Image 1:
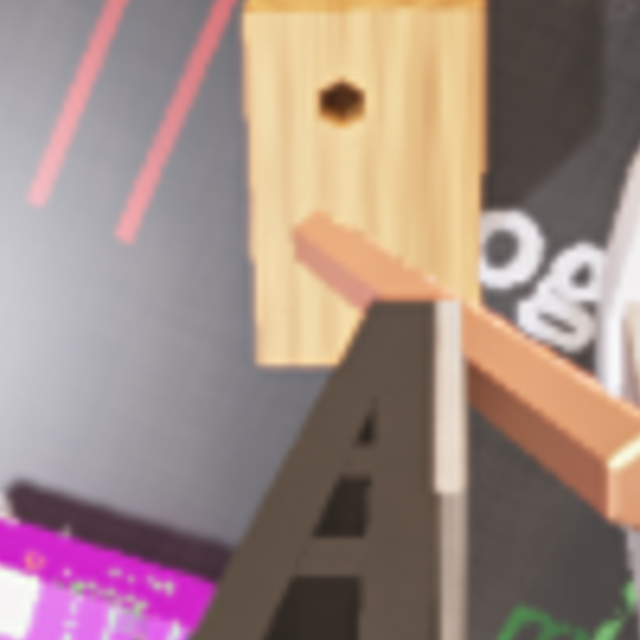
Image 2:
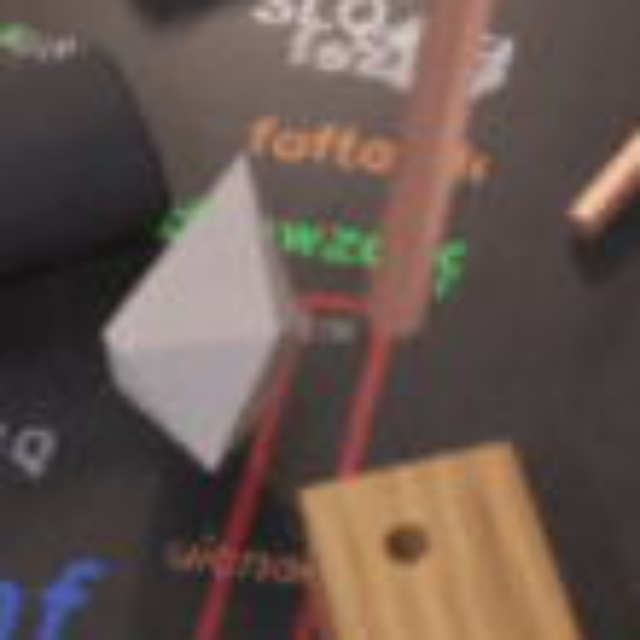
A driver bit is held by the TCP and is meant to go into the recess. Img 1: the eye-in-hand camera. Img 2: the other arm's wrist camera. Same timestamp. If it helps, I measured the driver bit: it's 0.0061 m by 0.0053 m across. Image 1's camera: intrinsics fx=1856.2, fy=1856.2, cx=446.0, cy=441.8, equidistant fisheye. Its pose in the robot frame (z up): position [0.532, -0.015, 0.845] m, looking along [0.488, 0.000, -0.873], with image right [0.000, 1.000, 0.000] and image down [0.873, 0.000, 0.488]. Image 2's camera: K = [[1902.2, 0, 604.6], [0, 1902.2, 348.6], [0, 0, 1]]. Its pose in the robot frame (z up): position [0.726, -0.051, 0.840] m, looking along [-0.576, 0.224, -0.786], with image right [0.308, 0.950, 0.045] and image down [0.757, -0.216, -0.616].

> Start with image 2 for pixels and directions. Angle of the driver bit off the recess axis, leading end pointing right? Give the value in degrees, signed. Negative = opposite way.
-12.9
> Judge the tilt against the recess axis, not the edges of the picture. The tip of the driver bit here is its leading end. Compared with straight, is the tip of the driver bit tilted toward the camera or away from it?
The tip is tilted 16.7° toward the camera.
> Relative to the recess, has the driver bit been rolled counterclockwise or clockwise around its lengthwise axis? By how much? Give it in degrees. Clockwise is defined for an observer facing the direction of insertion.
Unclear from this view: somewhere between 6.0° clockwise and 24.0° counterclockwise. I'd look again from closer, or from another side.
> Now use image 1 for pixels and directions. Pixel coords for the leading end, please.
(319, 240)
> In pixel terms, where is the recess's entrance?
(341, 104)
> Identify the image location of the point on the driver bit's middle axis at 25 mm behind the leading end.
(382, 286)
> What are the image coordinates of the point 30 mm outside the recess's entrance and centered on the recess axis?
(326, 199)
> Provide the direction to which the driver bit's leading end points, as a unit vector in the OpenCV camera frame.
[-0.27, -0.25, 0.93]
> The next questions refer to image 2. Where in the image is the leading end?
(391, 323)
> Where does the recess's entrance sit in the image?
(407, 543)
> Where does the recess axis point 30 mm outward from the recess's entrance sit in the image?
(397, 397)
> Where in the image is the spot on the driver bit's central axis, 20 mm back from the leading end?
(426, 159)
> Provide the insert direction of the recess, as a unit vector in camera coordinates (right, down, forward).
[-0.05, 0.62, 0.79]
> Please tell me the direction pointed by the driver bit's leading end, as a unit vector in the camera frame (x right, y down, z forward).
[-0.23, 0.81, 0.54]
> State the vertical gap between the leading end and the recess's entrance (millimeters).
42.2
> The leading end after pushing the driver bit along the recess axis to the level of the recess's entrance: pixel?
(406, 538)
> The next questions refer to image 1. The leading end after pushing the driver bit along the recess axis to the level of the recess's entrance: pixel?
(342, 98)
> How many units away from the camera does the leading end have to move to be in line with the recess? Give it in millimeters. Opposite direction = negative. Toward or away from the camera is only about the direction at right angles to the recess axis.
0.7
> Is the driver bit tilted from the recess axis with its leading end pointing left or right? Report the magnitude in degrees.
13.3° left
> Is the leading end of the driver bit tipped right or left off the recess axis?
Left
